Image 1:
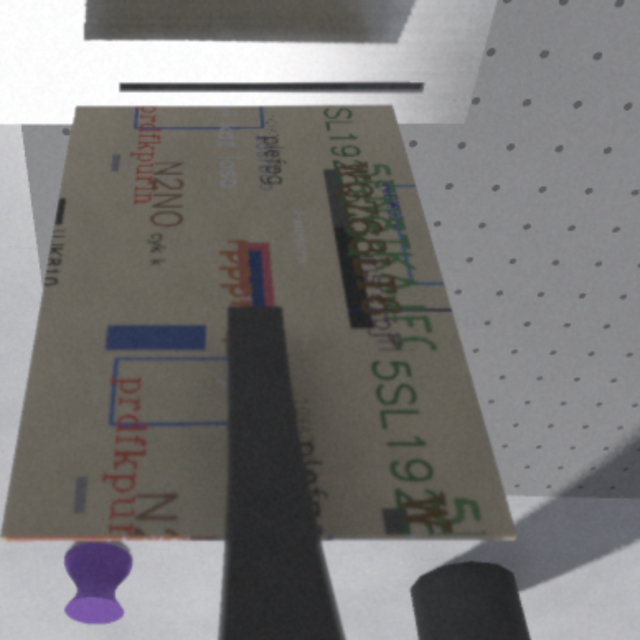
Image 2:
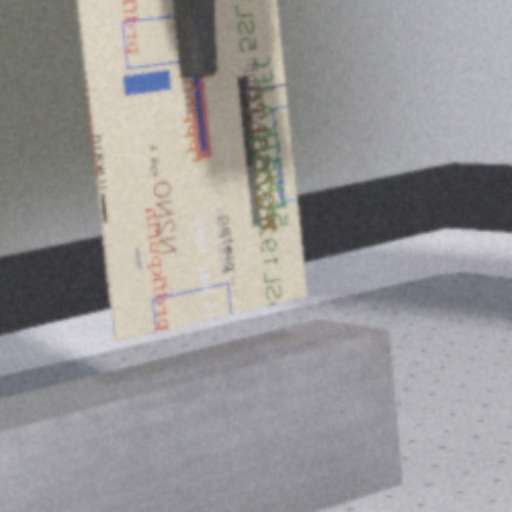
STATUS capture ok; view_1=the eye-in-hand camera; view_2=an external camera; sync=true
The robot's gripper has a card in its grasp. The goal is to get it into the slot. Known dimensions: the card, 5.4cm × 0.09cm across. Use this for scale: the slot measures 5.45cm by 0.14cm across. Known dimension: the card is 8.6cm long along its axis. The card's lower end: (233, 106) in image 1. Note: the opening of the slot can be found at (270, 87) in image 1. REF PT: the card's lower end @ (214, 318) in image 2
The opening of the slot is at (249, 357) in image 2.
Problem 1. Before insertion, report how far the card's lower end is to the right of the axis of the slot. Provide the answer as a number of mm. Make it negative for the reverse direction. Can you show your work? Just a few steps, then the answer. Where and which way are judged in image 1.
Tip at (233, 106), slot at (270, 87)
Gap along the axis ≈ 10.6 mm
Pushed straight in, it lands at (232, 74)
Its miss has a component of 37.7 px to the left
Scale that way ≈ 5.59 px/mm
Offset = 37.7 / 5.59 = 6.7 mm
Final answer: -6.7

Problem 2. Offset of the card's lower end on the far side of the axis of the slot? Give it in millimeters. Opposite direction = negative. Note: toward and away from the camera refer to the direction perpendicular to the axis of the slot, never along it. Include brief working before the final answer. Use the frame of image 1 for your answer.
Image 1: tip at (233, 106), slot at (270, 87)
Image 2: tip at (214, 318), slot at (249, 357)
Let g be the gap along the axis, d the offset away from image 1's camera, and s the offset to the right in image 1
s ≈ -6.7 mm
In image 1 it looks 2.2 mm out along the axis: 0.51 g + 0.86 d + 0.03 s = 2.2
In image 2 it looks 9.9 mm out along the axis: 0.98 g - 0.15 d + 0.14 s = 9.9
Solving: g = 10.5 mm, d = -3.5 mm
Final answer: -3.5

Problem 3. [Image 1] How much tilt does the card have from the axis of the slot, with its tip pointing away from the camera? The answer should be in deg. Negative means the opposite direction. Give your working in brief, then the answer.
If it were straight, the card would be seen about 31° from end-on
It's seen about 30° from end-on
Its back end leans 31 - 30 = 1° nearer to the camera, so its tip points further from the camera
Final answer: +1

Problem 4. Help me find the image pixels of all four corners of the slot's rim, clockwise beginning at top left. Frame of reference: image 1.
(125, 83), (417, 84), (415, 91), (125, 91)

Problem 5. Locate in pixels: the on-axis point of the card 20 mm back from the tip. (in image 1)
(237, 174)

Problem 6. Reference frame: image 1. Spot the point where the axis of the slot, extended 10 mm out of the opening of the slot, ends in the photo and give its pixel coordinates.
(274, 118)

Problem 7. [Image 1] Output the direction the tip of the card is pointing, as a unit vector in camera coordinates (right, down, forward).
[0.00, -0.75, 0.67]

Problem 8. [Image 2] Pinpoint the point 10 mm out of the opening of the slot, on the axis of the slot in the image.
(245, 315)

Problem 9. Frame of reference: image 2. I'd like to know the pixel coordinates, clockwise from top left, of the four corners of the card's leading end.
(119, 340), (300, 297), (302, 298), (121, 340)

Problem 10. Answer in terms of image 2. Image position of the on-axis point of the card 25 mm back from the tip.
(202, 211)

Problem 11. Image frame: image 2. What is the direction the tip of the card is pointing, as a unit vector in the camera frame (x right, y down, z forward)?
[0.10, 0.99, 0.07]

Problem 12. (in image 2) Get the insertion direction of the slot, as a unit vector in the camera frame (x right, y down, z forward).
[0.08, 0.99, 0.10]

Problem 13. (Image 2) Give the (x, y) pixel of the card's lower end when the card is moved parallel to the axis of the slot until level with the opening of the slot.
(218, 363)

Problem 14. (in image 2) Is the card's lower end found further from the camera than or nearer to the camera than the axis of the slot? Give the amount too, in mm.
1.9 mm nearer

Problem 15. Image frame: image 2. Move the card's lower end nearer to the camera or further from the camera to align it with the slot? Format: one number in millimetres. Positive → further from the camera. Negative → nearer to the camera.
+1.9
